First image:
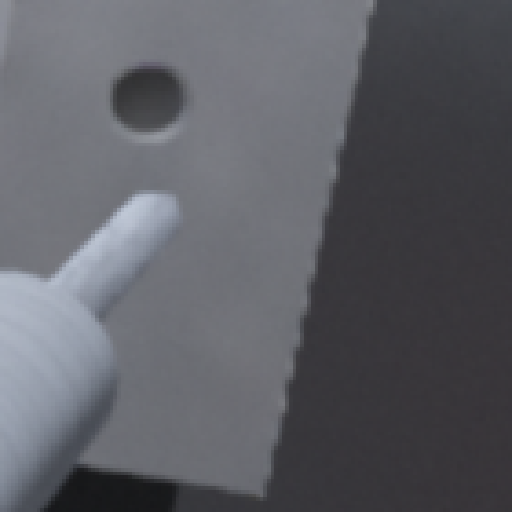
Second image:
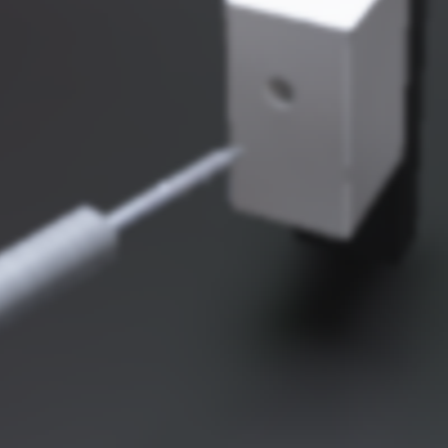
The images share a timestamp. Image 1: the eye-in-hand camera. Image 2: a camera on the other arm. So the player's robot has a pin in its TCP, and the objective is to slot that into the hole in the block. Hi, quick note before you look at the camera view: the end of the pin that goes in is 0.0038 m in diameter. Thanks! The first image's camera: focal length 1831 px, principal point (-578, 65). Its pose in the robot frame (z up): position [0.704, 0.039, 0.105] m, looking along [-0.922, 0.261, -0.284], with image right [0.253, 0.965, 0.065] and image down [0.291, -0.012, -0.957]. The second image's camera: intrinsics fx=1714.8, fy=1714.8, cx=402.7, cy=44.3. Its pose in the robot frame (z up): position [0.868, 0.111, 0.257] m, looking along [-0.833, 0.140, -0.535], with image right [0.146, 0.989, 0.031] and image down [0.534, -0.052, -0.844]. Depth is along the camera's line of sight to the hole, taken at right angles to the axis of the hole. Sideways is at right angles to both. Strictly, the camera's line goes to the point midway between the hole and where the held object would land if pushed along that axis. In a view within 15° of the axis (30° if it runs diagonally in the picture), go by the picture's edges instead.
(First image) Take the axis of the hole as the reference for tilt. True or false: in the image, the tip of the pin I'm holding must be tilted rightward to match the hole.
False
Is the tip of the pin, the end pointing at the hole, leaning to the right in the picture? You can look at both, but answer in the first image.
Yes
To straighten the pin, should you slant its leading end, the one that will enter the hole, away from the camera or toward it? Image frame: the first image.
toward
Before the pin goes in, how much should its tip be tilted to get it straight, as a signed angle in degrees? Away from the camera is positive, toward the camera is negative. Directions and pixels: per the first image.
-10°
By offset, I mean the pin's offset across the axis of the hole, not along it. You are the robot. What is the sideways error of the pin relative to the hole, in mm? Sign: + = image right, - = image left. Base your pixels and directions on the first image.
-1 mm
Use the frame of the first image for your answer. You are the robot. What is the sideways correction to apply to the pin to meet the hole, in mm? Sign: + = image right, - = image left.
+1 mm
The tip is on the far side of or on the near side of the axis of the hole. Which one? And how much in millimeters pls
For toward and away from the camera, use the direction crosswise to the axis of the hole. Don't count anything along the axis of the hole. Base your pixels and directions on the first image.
2 mm to the far side
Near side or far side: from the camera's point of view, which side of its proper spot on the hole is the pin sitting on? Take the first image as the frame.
Far side
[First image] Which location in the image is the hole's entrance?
(148, 102)
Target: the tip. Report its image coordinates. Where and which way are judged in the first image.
(171, 198)
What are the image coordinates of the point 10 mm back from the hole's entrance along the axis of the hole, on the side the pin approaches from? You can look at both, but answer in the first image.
(164, 139)
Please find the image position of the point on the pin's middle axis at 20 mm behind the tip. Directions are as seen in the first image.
(96, 279)
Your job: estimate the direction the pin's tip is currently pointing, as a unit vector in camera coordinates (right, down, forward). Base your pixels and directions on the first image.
[0.56, -0.20, 0.80]
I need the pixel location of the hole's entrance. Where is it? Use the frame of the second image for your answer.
(280, 92)
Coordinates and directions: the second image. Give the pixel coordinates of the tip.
(242, 148)
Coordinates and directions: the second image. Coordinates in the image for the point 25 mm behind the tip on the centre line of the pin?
(145, 206)
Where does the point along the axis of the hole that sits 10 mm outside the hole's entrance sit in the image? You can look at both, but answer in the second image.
(259, 119)
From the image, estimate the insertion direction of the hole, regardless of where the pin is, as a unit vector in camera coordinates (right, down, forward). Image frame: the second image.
[0.36, -0.49, 0.80]
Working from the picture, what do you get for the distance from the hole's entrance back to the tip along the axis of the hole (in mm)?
17
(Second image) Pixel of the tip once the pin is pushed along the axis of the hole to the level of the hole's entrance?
(280, 101)
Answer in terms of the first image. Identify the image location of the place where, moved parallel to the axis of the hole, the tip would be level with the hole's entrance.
(143, 127)
